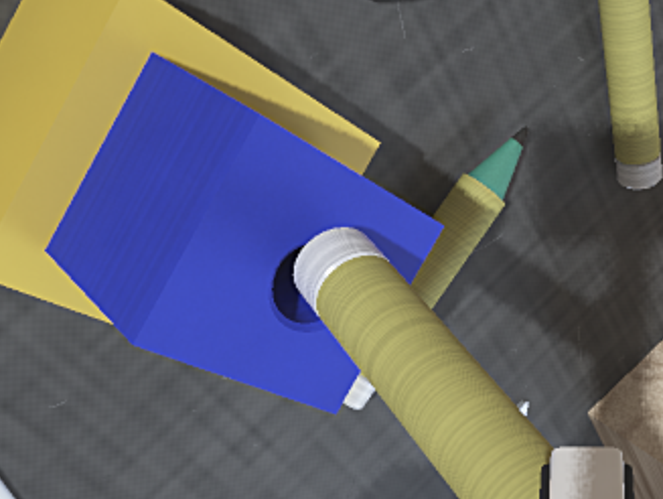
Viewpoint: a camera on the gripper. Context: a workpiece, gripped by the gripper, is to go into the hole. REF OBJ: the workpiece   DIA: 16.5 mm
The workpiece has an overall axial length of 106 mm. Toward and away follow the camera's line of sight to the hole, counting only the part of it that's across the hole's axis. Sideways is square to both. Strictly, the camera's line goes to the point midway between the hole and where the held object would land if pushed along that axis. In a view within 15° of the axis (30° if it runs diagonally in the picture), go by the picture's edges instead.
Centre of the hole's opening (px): (316, 286)
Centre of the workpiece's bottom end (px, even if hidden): (332, 262)
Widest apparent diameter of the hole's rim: 87 px
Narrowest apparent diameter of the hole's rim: 72 px
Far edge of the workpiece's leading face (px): (355, 279)
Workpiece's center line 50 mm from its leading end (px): (468, 427)
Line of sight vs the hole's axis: 36°
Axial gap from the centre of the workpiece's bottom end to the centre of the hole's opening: 5 mm
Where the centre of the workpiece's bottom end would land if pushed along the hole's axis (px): (319, 253)
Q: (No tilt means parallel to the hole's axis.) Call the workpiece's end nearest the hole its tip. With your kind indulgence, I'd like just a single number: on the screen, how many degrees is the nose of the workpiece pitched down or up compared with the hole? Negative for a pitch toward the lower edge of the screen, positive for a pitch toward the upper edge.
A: +10°
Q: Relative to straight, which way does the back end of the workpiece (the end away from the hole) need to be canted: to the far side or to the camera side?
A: Camera side
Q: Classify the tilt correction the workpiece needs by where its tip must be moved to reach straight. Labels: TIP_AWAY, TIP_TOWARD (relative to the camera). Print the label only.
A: TIP_AWAY
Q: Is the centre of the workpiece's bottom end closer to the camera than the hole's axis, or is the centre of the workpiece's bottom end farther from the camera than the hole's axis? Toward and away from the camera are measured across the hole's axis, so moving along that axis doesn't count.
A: Closer
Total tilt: 12°
